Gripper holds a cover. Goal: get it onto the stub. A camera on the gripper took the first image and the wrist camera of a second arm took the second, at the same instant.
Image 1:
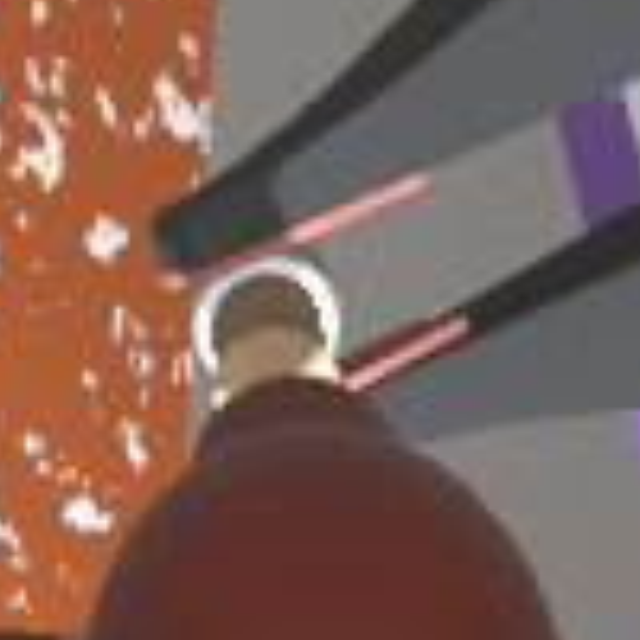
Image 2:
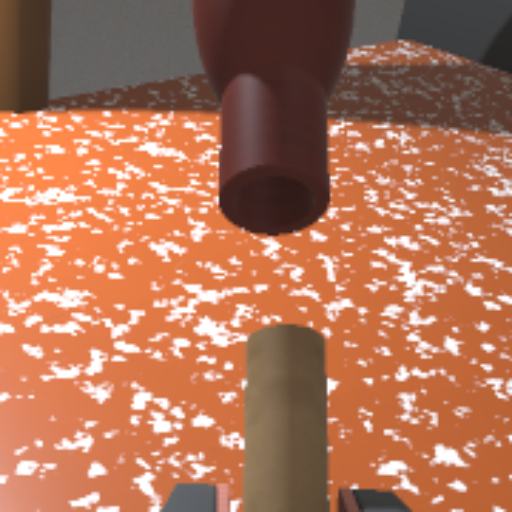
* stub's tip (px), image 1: (276,389)
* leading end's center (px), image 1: (296,478)
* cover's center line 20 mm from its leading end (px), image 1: (305,557)
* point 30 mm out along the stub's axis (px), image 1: (291,479)
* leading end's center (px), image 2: (273,202)
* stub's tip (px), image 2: (285,344)
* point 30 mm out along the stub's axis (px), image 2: (285,170)
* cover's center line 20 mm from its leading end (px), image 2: (273,100)
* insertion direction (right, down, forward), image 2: [-0.03, 0.91, -0.42]
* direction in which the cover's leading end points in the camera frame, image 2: [-0.03, 0.90, -0.43]
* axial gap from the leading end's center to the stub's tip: 24 mm
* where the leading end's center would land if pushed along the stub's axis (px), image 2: (273,343)
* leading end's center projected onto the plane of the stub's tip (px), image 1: (284,407)
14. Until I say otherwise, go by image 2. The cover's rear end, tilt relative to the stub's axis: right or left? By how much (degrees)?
0.3° left
